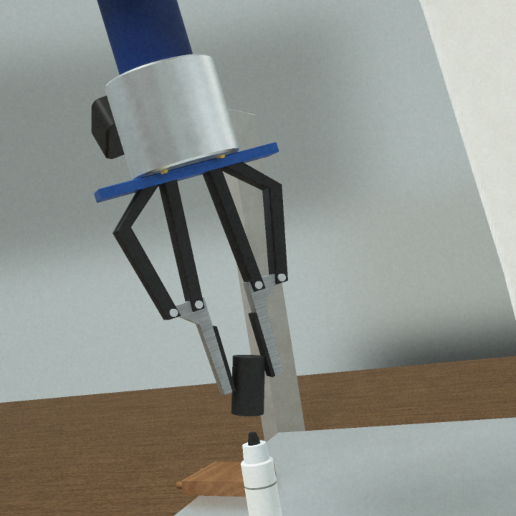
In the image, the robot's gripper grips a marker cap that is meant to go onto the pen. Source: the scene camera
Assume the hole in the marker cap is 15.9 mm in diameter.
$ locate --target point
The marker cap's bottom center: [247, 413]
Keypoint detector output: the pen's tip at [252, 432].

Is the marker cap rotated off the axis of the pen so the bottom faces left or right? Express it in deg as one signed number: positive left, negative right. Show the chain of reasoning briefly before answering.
Bottom at [247, 413]
30 mm back along its center line: [248, 361]
If it were straight, that would be at [239, 362]
The difference has a component of 9.5 px right
At about 1.73 px/mm, that's 9.5 / 1.73 = 5.5 mm
Its tail end leans asin(5.5 / 30) = 11° that way, so its bottom points left
=> 11

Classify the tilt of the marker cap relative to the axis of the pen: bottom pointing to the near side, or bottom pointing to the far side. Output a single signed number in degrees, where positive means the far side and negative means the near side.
-2
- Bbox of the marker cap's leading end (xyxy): [231, 410, 263, 416]
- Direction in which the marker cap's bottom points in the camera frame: [-0.03, 1.00, -0.02]
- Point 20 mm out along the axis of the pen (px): [246, 398]
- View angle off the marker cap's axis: 80 degrees
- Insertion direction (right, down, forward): [0.16, 0.99, 0.02]
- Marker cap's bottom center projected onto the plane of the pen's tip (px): [250, 430]
